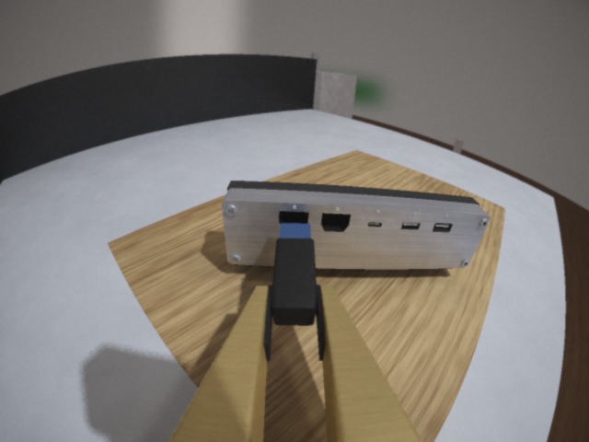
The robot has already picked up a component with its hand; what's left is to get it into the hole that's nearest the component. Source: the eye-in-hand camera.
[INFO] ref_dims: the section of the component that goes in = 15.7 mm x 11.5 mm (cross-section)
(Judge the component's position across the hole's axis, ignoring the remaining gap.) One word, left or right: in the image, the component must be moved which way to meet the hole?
left
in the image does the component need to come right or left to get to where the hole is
left
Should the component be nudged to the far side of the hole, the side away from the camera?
No
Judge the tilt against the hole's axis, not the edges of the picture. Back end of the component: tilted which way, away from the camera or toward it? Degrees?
Away from the camera, 6°
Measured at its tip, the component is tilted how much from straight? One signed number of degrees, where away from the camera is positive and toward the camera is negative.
-6°
